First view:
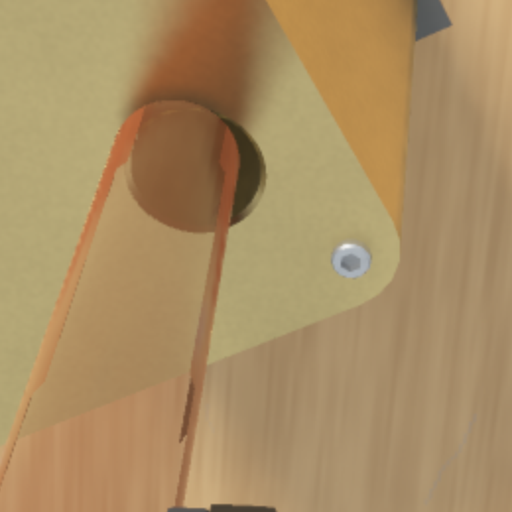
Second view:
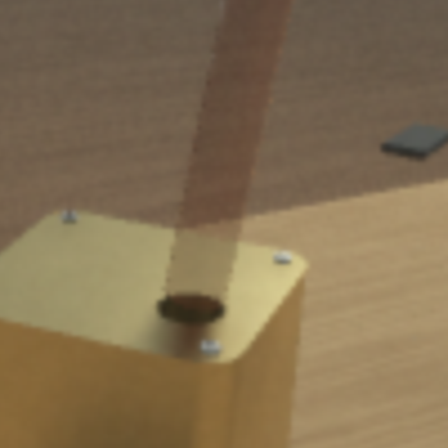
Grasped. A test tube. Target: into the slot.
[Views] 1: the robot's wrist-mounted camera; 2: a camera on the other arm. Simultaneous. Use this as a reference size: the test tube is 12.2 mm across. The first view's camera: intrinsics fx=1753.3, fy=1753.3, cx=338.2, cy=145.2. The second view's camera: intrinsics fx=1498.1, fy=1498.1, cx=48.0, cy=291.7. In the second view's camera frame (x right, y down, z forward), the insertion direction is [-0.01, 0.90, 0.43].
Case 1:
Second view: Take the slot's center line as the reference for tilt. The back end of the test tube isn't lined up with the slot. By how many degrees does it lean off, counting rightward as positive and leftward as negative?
+8°
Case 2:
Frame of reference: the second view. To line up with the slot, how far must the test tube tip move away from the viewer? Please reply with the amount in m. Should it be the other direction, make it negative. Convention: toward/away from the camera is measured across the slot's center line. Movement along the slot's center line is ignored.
-0.0026
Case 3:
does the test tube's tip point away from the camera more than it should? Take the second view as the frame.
no
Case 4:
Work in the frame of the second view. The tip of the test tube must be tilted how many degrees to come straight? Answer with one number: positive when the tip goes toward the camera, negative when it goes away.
-3°
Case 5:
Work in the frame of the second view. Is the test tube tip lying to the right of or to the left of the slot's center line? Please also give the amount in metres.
right, 0.0004 m
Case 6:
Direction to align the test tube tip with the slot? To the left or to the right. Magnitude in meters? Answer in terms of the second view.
left, 0.0004 m
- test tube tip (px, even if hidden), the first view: [176, 156]
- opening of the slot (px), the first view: [194, 171]
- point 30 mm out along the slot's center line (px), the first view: [143, 351]
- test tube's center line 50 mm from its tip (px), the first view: [108, 418]
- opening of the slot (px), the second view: [190, 308]
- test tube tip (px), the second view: [193, 298]
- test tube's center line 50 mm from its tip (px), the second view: [246, 51]
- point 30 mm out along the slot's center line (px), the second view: [199, 164]
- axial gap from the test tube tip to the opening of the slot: 0.0010 m
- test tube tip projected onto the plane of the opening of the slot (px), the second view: [193, 302]
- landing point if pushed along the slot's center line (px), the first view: [177, 151]
